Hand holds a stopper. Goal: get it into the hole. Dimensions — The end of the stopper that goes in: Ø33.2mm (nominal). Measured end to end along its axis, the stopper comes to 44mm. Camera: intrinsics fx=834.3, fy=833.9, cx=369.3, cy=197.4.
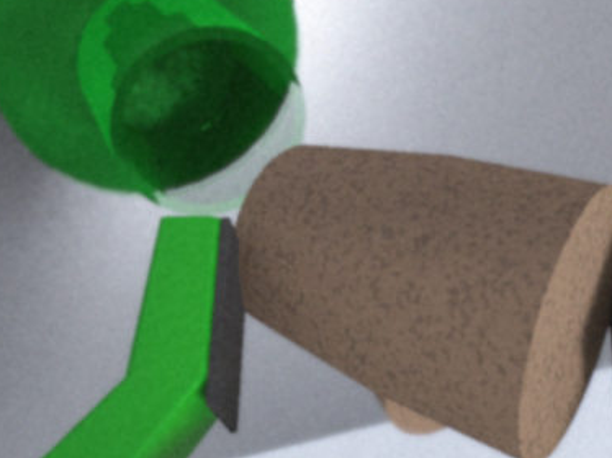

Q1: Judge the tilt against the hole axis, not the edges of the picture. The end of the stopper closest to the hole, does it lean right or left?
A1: It leans left.
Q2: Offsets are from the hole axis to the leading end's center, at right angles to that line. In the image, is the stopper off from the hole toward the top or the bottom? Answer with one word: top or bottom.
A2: bottom
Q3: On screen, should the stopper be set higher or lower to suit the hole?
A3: higher
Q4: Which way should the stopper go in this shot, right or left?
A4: It should go right.
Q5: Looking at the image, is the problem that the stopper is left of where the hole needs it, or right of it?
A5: It's left of it.
